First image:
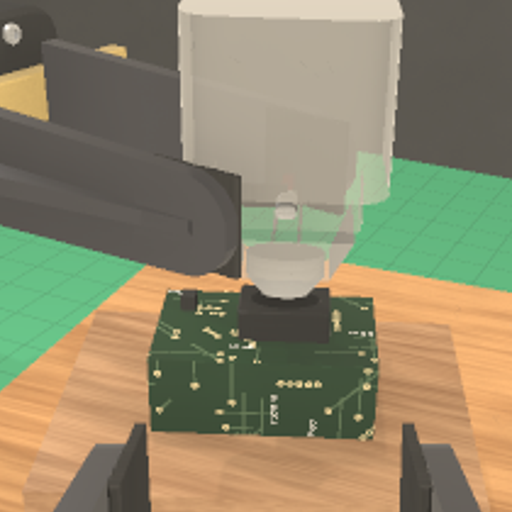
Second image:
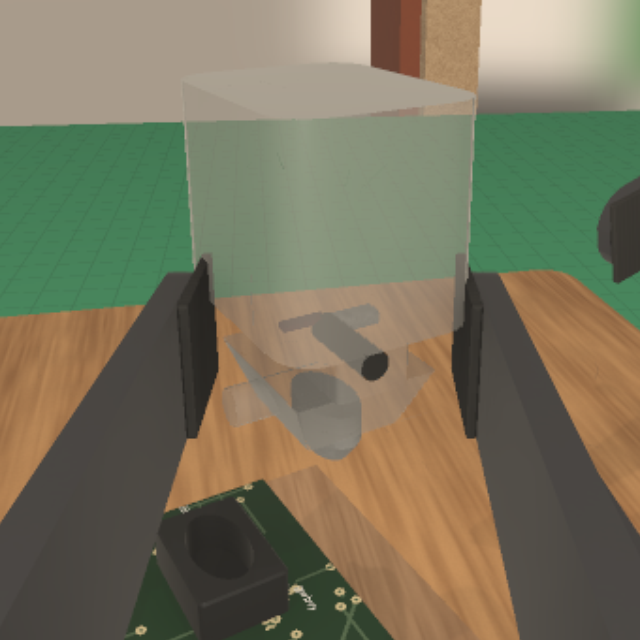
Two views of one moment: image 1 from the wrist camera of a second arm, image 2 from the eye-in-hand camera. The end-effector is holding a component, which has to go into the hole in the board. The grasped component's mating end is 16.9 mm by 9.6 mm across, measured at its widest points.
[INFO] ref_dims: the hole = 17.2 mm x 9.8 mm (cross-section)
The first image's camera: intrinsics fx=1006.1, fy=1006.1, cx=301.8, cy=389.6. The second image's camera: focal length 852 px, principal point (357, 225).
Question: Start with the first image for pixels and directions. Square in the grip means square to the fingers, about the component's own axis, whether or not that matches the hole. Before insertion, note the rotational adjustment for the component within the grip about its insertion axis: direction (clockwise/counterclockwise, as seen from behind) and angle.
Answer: Clockwise, 31°

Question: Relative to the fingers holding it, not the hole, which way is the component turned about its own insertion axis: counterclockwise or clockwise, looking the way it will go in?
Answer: Counterclockwise

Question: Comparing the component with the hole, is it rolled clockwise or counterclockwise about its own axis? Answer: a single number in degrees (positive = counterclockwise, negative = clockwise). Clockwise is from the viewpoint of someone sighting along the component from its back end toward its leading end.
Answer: 0

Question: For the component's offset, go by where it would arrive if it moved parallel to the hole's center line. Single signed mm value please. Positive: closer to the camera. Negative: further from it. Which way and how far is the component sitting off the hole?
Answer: 20.4

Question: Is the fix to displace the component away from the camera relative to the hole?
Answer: Yes

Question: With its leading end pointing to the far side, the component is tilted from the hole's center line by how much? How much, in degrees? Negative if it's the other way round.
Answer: 0

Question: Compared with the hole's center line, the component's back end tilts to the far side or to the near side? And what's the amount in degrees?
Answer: 0°
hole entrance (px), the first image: (285, 298)
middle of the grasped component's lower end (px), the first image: (285, 292)
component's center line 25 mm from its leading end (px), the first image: (287, 184)
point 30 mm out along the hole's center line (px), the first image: (288, 181)
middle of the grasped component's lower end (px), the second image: (326, 444)
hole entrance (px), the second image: (218, 545)
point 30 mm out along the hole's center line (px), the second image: (207, 382)
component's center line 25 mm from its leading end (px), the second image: (324, 310)
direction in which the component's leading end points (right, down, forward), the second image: [0.00, 0.94, 0.33]
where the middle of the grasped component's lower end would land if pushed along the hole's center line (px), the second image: (326, 503)
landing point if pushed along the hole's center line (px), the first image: (283, 339)

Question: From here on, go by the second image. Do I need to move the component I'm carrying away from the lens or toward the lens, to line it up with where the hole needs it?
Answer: I need to move it toward the lens.
